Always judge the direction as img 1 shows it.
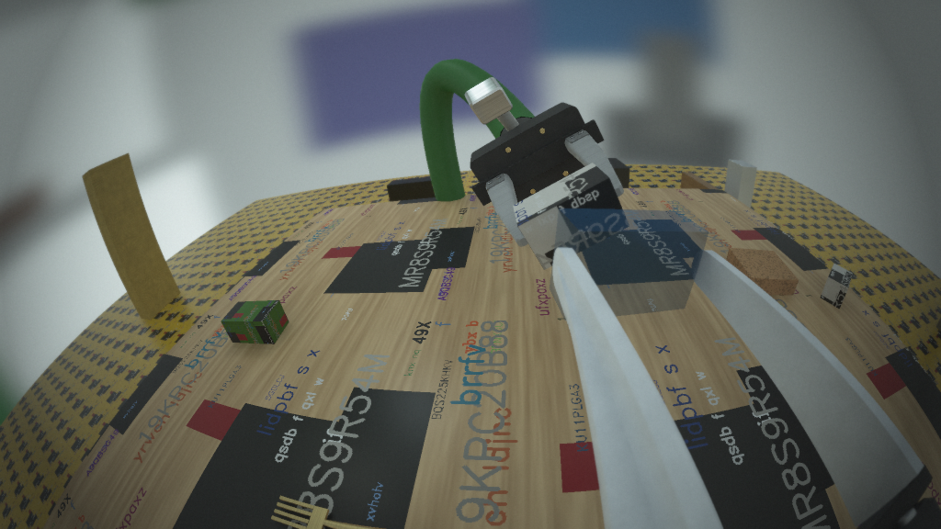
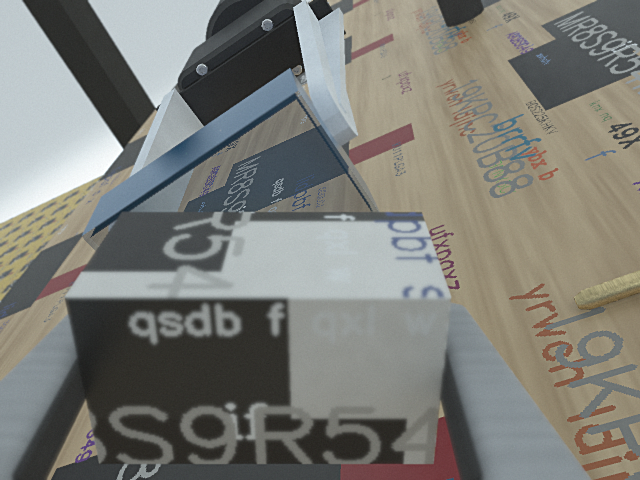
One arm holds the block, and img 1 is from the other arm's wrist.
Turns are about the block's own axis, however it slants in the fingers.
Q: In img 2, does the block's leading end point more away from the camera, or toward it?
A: away
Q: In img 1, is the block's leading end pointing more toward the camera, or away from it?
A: toward
